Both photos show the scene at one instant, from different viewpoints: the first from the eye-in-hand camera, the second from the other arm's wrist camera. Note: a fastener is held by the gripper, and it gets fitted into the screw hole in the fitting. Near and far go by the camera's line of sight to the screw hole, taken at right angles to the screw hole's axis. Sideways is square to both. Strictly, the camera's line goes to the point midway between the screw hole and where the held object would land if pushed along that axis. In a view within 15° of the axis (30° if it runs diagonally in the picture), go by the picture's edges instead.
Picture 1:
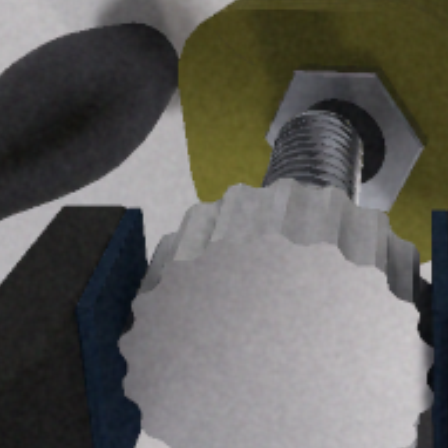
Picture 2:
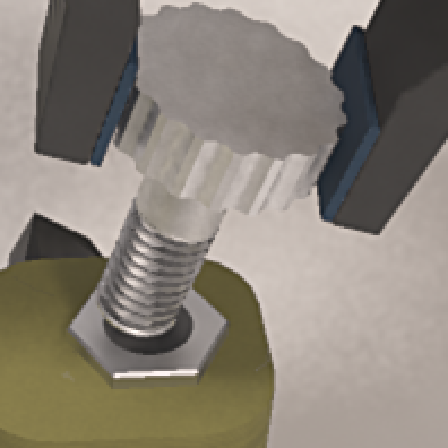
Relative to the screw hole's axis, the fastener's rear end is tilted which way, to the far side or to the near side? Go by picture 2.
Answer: near side
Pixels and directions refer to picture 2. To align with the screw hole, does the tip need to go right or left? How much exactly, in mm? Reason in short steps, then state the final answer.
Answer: Tip at [134, 307], screw hole at [148, 323]
Gap along the axis ≈ 2.8 mm
Pushed straight in, it lands at [133, 322]
Its miss has a component of 14.4 px left
Scale that way ≈ 7.17 px/mm
Offset = 14.4 / 7.17 = 2.0 mm
Answer: 2.0 mm right
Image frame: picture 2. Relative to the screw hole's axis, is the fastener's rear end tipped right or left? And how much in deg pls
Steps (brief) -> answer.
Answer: Tip at [134, 307]
30 mm back along its center line: [208, 142]
If it were straight, that would be at [143, 127]
The difference has a component of 65.6 px right
At about 7.99 px/mm, that's 65.6 / 7.99 = 8.2 mm
Its rear end leans asin(8.2 / 30) = 16° that way, so its tip points left
Answer: 16° right
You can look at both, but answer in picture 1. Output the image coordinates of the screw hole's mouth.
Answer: [340, 142]
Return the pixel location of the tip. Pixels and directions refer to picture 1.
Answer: [319, 148]
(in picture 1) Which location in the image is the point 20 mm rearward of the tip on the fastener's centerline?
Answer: [301, 238]
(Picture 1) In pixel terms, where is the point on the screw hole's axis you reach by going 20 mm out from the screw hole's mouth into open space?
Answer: [280, 220]
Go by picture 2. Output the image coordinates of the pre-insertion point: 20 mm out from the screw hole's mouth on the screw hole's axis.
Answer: [154, 210]
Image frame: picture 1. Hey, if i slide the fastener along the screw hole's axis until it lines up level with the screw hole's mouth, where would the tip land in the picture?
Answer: [326, 139]
